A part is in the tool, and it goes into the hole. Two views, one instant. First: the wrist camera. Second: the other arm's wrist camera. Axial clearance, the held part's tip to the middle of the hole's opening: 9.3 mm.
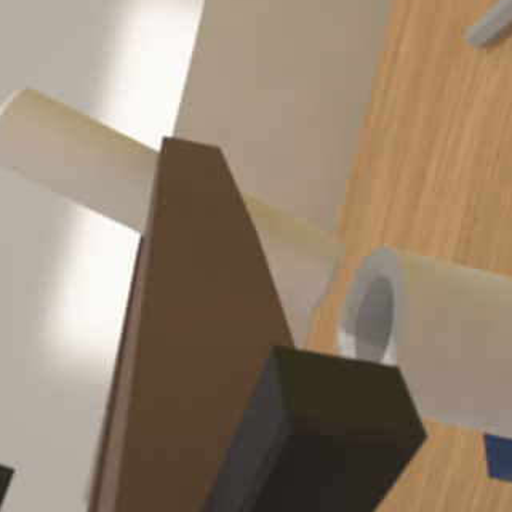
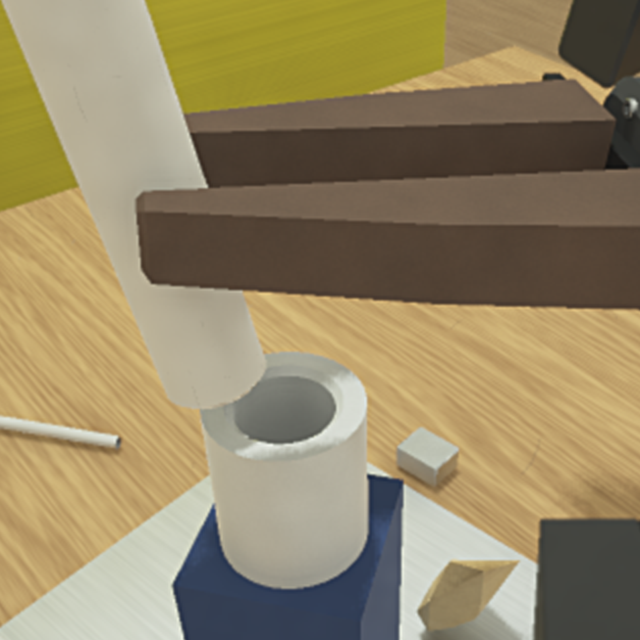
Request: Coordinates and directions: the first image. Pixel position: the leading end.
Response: (325, 279)
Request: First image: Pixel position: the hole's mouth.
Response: (367, 322)
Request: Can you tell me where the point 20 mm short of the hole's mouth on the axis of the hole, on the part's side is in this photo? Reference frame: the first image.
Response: (294, 305)
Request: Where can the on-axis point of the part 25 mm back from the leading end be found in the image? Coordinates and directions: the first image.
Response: (247, 240)
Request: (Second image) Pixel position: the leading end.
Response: (218, 383)
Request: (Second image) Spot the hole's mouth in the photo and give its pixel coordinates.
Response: (284, 402)
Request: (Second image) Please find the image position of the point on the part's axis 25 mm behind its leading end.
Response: (184, 292)
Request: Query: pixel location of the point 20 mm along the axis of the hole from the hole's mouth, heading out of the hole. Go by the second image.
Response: (278, 338)
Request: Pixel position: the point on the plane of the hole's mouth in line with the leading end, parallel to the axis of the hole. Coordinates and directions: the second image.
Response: (223, 412)
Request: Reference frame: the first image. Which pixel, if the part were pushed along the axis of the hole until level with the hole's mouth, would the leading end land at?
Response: (356, 286)
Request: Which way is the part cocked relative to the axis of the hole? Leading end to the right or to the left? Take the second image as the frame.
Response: right
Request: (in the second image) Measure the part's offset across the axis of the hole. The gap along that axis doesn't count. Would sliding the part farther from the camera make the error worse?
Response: No
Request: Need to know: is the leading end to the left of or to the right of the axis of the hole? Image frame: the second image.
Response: left
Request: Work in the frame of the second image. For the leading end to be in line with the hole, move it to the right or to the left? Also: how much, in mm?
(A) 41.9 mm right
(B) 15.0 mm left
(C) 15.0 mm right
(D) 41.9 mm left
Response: C
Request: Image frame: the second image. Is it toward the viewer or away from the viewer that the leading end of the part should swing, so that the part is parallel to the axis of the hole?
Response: away
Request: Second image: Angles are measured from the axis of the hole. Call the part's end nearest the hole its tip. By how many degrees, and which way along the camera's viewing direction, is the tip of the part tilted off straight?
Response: 8° toward the camera
